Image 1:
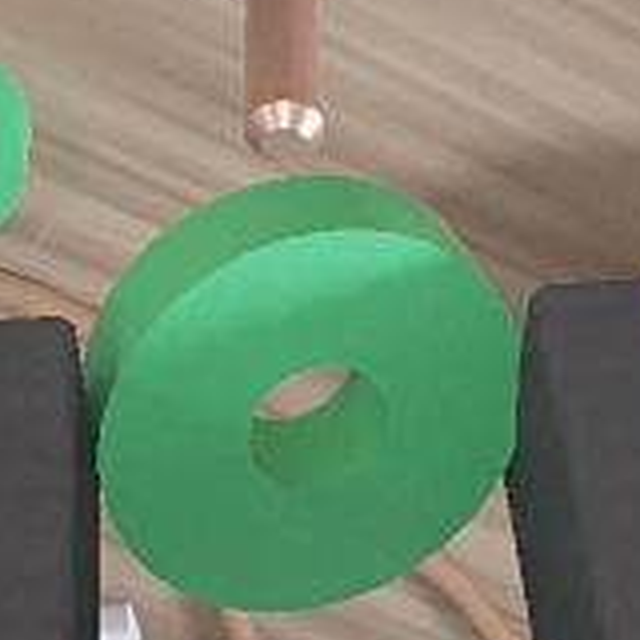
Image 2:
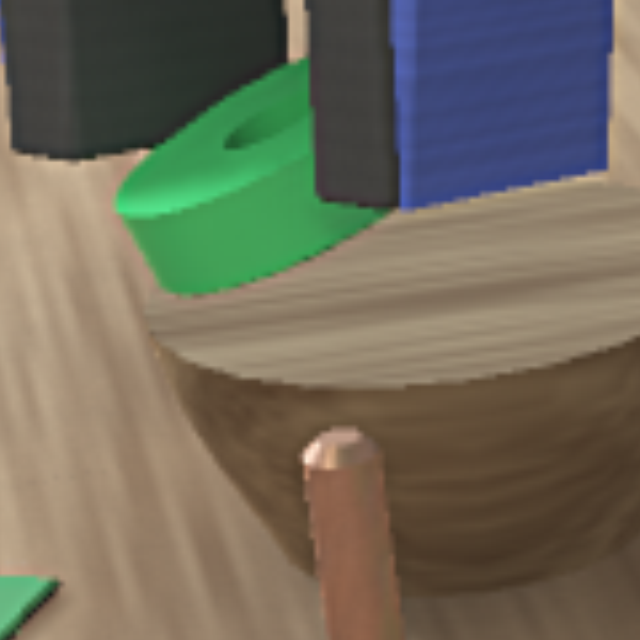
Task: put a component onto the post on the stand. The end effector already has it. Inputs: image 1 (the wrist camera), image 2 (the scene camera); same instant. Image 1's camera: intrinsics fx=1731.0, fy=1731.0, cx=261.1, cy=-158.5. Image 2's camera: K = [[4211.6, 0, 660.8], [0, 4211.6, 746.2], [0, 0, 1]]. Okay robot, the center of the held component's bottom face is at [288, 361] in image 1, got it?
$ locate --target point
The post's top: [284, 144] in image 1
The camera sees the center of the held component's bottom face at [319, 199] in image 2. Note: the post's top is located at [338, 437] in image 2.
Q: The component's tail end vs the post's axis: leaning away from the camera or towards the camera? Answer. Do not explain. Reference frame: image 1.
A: Towards

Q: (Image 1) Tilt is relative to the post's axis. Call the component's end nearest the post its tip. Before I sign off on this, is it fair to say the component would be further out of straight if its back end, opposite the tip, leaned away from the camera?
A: No

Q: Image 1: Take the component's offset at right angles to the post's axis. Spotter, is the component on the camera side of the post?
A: No

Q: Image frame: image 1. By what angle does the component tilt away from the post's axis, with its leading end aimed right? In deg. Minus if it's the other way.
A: -15
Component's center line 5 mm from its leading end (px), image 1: [307, 401]
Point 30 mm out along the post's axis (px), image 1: [290, 445]
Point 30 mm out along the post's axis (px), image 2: [295, 109]
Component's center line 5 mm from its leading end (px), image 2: [292, 149]
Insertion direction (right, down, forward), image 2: [0.09, 0.89, 0.44]
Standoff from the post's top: 22 mm
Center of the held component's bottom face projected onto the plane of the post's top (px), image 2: [350, 432]
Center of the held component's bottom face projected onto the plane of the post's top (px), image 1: [284, 156]
